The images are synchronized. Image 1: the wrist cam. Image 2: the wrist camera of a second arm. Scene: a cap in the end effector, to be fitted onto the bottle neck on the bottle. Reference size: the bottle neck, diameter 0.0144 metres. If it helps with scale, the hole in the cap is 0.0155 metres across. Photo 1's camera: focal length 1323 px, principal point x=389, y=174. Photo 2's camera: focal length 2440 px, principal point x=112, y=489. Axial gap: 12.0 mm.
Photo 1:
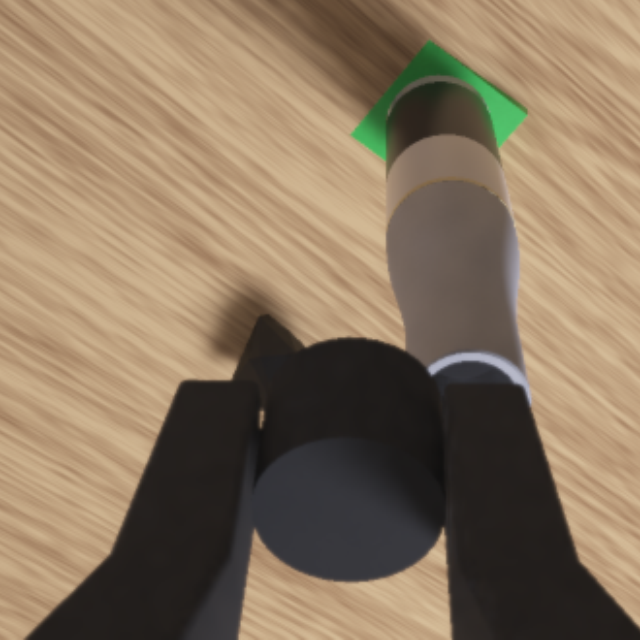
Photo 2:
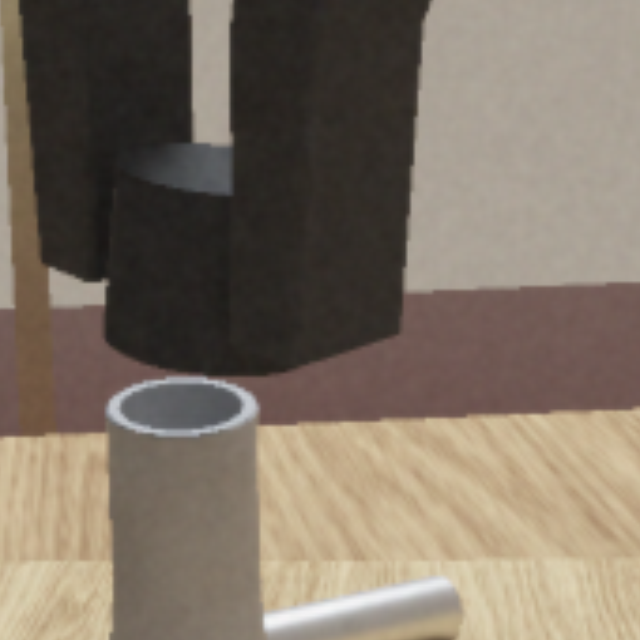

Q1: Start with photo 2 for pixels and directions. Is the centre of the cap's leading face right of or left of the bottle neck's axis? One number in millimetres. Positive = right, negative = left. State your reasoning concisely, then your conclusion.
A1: Leading end at x=209, y=344, bottle neck at x=181, y=405
Gap along the axis ≈ 12.0 mm
Pushed straight on, it lands at x=211, y=469
Its miss has a component of 28.9 px right
Scale that way ≈ 10.89 px/mm
Offset = 28.9 / 10.89 = 2.7 mm
=> 2.7
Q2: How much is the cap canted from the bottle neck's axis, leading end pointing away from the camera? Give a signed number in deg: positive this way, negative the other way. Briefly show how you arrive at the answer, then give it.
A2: If it were straight, the cap would be seen about 68° from end-on
It's seen about 73° from end-on
Its back end leans 73 - 68 = 5° farther from the camera, so its leading end points closer to the camera
=> -5
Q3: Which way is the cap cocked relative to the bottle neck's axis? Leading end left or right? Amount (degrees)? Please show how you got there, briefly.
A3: Leading end at x=209, y=344
10 mm back along its center line: x=219, y=233
If it were straight, that would be at x=206, y=235
The difference has a component of 13.0 px right
At about 11.71 px/mm, that's 13.0 / 11.71 = 1.1 mm
Its back end leans asin(1.1 / 10) = 6° that way, so its leading end points left
=> Left, 6°
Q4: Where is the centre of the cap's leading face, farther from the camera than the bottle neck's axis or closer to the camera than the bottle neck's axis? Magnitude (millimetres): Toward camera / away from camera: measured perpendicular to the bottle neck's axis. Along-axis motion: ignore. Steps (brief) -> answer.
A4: Photo 2: leading end at x=209, y=344, bottle neck at x=181, y=405
Photo 1: leading end at x=353, y=406, bottle neck at x=469, y=404
Let g be the gap along the axis, d the offset away from photo 2's camera, and s the offset to the right in photo 2
s ≈ 2.7 mm
In photo 2 it looks 5.3 mm out along the axis: 0.92 g + 0.39 d = 5.3
In photo 1 it looks -12.1 mm across the axis (right is positive): 0.69 d - 0.72 s = -12.1
Solving: g = 12.0 mm, d = -14.7 mm
=> Closer, 14.7 mm
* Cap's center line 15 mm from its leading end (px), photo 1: x=348, y=508
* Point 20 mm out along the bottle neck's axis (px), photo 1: x=481, y=510
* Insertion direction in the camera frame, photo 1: [0.00, -0.38, 0.93]
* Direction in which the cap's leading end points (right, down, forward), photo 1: [0.01, -0.50, 0.87]
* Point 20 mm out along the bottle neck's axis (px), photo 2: x=175, y=203
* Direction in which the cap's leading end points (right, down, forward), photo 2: [-0.07, 0.93, 0.35]
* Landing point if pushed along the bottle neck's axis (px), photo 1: x=355, y=349
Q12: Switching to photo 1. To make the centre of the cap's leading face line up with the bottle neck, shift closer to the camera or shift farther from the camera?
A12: Farther
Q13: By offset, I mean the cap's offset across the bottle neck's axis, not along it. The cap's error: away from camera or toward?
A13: Toward the camera.
